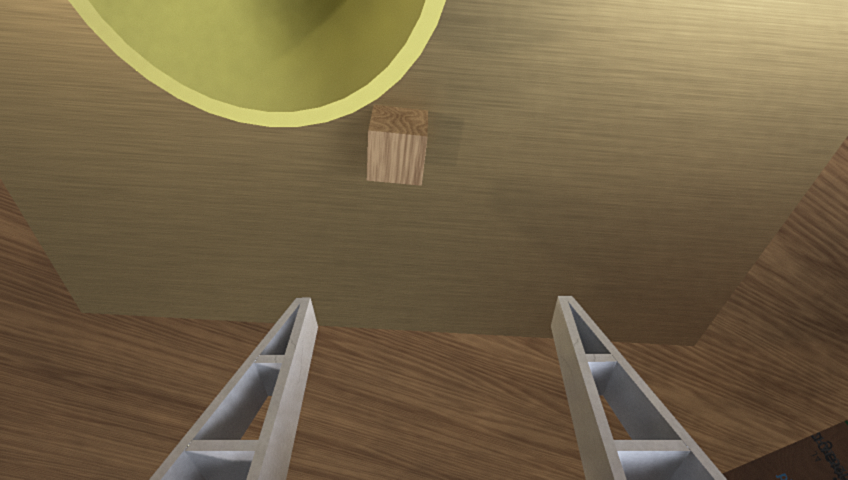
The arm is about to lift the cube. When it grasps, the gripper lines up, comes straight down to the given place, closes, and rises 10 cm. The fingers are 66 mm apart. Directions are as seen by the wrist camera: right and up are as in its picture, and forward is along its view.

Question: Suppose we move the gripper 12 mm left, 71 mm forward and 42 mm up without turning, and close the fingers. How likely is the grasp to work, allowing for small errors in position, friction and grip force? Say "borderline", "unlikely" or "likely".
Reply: unlikely
